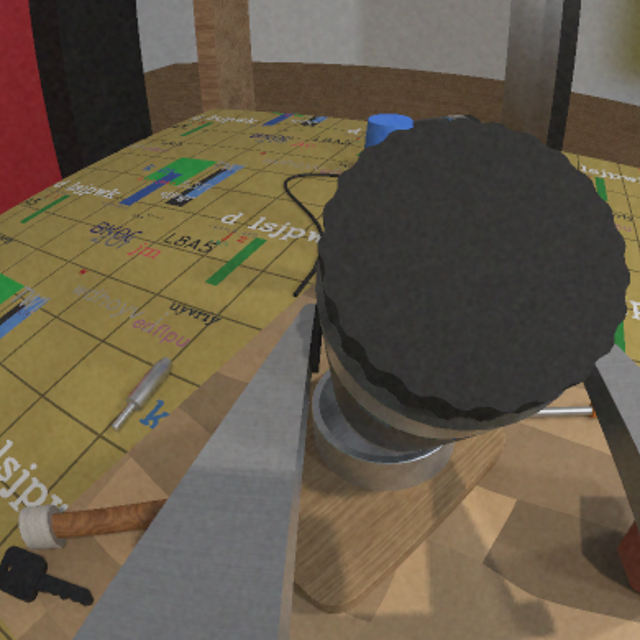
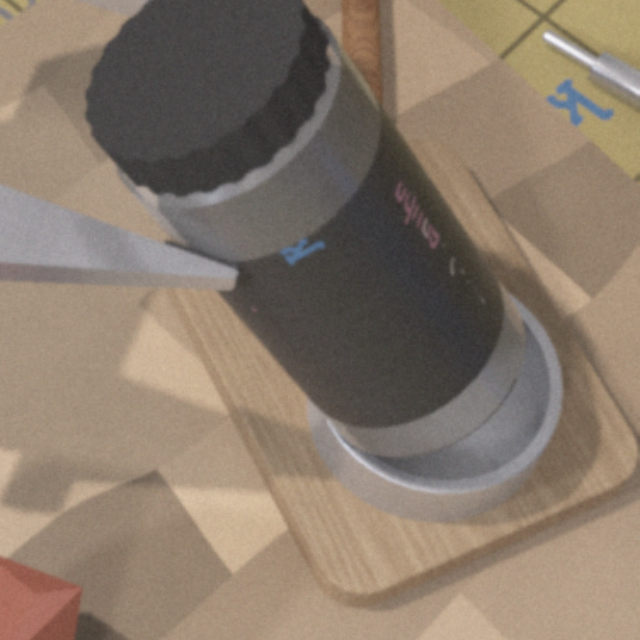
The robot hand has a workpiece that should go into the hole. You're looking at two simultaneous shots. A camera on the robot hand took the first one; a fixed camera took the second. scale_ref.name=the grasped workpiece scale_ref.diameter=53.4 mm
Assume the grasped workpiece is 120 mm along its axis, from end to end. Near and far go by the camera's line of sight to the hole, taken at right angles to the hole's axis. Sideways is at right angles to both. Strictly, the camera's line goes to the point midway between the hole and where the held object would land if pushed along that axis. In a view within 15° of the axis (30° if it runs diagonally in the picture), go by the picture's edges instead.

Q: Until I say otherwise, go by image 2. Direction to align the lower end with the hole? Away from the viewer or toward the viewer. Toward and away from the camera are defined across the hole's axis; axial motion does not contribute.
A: Away

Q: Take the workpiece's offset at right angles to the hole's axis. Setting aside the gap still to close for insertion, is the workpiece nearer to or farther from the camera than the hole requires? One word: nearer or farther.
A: nearer

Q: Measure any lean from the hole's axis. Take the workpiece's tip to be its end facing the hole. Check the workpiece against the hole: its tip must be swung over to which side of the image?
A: Left

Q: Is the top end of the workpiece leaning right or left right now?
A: Left

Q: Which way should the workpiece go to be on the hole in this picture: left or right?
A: right

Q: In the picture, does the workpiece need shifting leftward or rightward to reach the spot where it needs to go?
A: It needs shifting rightward.

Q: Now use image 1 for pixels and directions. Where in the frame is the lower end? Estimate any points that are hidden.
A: (403, 385)

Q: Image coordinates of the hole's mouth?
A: (387, 400)

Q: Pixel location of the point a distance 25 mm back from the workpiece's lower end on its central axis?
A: (411, 372)

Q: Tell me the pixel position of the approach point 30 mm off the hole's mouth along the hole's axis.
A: (390, 348)

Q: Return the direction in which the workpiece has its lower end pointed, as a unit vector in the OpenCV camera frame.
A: [-0.02, 0.42, 0.91]

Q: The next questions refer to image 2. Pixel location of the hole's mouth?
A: (438, 376)

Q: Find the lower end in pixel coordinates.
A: (424, 366)

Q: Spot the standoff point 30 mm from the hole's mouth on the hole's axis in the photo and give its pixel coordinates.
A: (458, 324)

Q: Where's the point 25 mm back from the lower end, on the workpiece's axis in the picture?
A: (382, 311)

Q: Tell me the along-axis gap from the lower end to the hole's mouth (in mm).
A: 14.4

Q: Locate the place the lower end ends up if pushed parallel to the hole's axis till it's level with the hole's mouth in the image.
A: (415, 389)

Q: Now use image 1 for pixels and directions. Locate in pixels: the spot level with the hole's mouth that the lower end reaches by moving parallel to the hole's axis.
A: (401, 408)

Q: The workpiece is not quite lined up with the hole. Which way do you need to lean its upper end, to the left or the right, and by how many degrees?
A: To the left, 4°
